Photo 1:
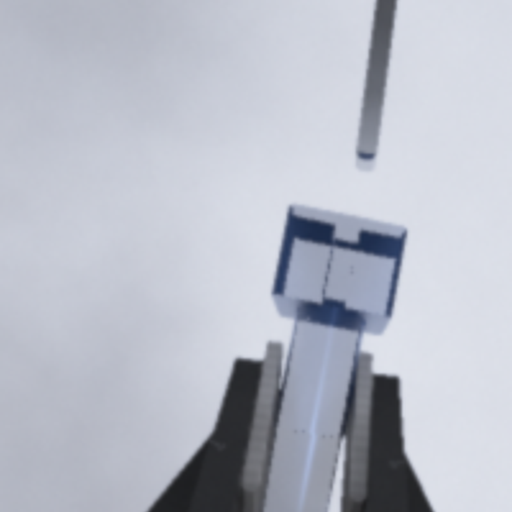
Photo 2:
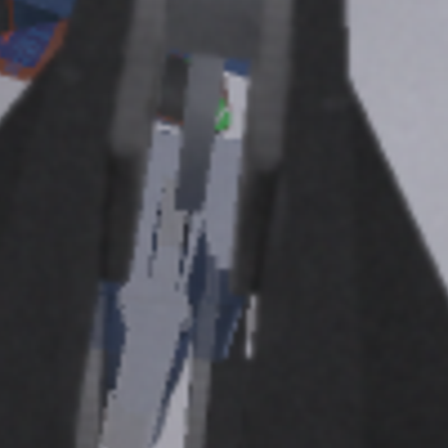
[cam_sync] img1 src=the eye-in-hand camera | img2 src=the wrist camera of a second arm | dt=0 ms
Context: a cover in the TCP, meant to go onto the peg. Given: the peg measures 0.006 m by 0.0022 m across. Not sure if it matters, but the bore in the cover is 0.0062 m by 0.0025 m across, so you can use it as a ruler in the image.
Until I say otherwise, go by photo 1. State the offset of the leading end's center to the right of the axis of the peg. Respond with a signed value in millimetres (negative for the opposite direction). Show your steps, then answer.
Leading end at [347, 233], peg at [365, 166]
Gap along the axis ≈ 7.2 mm
Pushed straight on, it lands at [355, 166]
Its miss has a component of 9.0 px left
Scale that way ≈ 9.52 px/mm
Offset = 9.0 / 9.52 = 0.9 mm
So: -0.9

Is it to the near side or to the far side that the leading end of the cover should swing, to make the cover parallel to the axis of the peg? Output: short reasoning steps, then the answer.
If it were straight, the cover would be seen about 80° from end-on
It's seen about 76° from end-on
Its back end leans 80 - 76 = 4° to the near side, so its leading end points to the far side
So: Near side

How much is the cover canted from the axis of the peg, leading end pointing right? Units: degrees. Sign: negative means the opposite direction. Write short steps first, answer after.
Leading end at [347, 233]
20 mm back along its center line: [311, 419]
If it were straight, that would be at [322, 420]
The difference has a component of 10.5 px left
At about 9.58 px/mm, that's 10.5 / 9.58 = 1.1 mm
Its back end leans asin(1.1 / 20) = 3° that way, so its leading end points right
So: 3

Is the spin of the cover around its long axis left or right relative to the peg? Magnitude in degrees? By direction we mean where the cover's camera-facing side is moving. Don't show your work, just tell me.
1° right

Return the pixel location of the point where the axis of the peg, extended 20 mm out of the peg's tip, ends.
[340, 354]

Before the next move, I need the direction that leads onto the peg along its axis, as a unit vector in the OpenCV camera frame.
[0.13, -0.99, 0.00]

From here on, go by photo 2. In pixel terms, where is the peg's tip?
[192, 179]

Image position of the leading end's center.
[175, 212]

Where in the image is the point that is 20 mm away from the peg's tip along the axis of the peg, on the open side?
[178, 288]

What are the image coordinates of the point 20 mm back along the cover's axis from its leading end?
[150, 327]

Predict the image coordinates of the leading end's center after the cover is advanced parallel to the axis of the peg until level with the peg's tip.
[180, 169]
